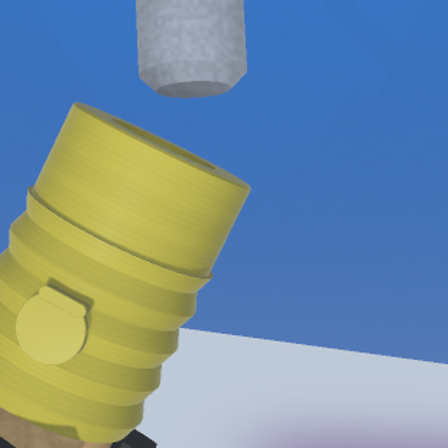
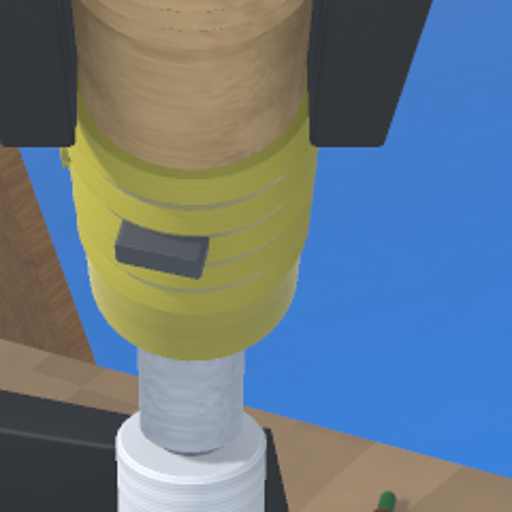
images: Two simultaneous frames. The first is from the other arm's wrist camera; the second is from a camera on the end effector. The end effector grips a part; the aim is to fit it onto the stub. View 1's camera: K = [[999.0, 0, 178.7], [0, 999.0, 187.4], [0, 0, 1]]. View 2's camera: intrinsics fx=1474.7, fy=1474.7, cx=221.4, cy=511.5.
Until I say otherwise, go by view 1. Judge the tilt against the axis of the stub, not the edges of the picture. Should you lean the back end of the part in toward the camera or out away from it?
toward

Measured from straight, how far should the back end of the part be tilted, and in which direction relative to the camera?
13°, toward the camera

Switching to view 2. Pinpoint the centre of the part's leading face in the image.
(193, 269)

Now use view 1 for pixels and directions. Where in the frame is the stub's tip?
(193, 89)

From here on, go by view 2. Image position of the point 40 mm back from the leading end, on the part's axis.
(192, 18)

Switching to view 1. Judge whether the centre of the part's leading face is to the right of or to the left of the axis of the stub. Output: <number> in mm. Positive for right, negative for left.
-3.7

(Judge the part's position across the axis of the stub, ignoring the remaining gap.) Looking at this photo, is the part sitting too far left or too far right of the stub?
It's sitting too far left.

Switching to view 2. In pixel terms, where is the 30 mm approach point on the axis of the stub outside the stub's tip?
(189, 36)

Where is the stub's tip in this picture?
(190, 298)

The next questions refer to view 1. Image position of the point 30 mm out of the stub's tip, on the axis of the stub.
(206, 355)

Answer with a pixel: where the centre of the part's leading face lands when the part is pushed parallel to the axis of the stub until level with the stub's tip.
(161, 94)

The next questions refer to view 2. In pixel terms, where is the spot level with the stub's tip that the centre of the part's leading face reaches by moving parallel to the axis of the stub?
(193, 316)

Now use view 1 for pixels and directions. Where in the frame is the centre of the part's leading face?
(163, 143)

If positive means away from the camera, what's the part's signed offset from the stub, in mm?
+1.9 mm

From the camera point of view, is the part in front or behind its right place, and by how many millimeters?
Behind, 1.9 mm

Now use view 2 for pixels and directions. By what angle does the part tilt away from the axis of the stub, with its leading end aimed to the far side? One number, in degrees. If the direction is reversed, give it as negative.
+31

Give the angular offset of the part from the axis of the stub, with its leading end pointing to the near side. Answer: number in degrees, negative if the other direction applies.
-31
